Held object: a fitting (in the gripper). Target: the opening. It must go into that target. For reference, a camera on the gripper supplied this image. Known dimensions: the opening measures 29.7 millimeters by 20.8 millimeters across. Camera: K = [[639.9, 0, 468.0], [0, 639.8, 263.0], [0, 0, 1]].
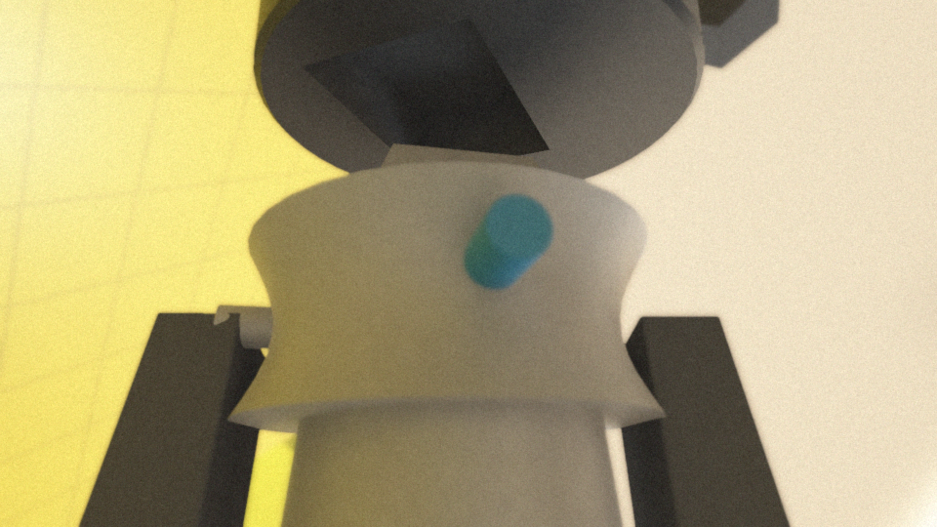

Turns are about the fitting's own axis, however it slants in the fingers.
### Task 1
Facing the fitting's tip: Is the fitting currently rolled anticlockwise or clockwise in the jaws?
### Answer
Anticlockwise
